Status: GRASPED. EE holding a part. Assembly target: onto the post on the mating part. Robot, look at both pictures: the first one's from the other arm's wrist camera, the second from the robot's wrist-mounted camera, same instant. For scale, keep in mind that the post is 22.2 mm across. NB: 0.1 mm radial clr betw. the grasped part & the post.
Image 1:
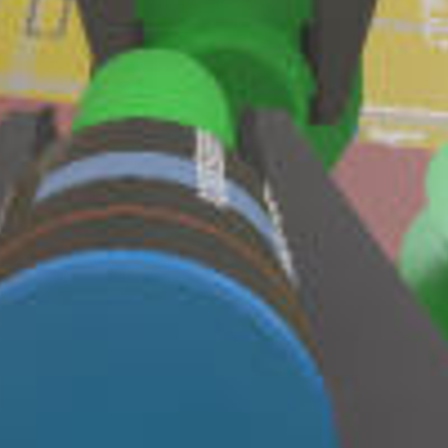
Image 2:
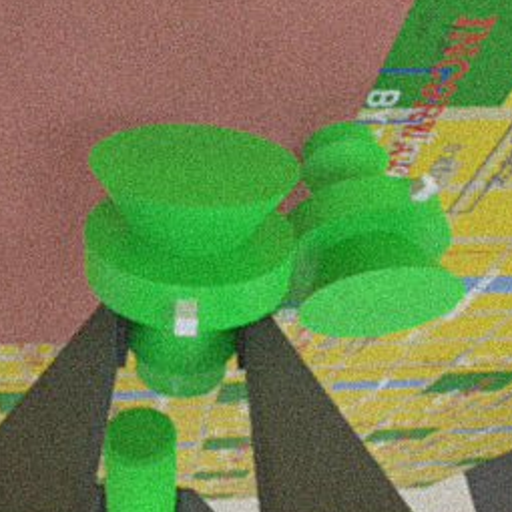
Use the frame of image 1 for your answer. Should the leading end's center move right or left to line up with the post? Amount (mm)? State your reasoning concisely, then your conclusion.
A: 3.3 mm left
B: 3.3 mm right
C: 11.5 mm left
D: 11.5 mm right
Leading end at (226, 116), post at (153, 121)
Gap along the axis ≈ 22.9 mm
Pushed straight on, it lands at (231, 151)
Its miss has a component of 78.1 px right
Scale that way ≈ 6.8 px/mm
Offset = 78.1 / 6.8 = 11.5 mm
Answer: C
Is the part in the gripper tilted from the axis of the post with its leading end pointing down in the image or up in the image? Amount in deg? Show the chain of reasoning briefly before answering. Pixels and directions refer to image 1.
Leading end at (226, 116)
50 mm back along its center line: (226, 68)
If it were straight, that would be at (217, 61)
The difference has a component of 7.4 px down in the image
At about 4.89 px/mm, that's 7.4 / 4.89 = 1.5 mm
Its tail end leans asin(1.5 / 50) = 2° that way, so its leading end points up in the image
Answer: 2° up
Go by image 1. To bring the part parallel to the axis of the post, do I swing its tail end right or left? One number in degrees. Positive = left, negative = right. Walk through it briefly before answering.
Leading end at (226, 116)
50 mm back along its center line: (226, 68)
If it were straight, that would be at (217, 61)
The difference has a component of 8.2 px right
At about 4.95 px/mm, that's 8.2 / 4.95 = 1.7 mm
Its tail end leans asin(1.7 / 50) = 2° that way, so its leading end points left
Answer: 2
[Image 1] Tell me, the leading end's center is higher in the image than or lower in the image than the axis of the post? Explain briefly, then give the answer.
Leading end at (226, 116), post at (153, 121)
Gap along the axis ≈ 22.9 mm
Pushed straight on, it lands at (231, 151)
Its miss has a component of 30.6 px down in the image
Scale that way ≈ 6.7 px/mm
Offset = 30.6 / 6.7 = 4.6 mm
Answer: lower
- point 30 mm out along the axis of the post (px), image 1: (157, 80)
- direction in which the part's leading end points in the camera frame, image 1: [-0.04, 0.04, -1.00]
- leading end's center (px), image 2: (180, 364)
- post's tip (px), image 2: (139, 431)
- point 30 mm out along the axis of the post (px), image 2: (138, 355)
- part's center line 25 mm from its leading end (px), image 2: (185, 292)
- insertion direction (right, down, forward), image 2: [-0.02, 0.87, 0.49]
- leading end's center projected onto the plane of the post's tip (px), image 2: (178, 420)
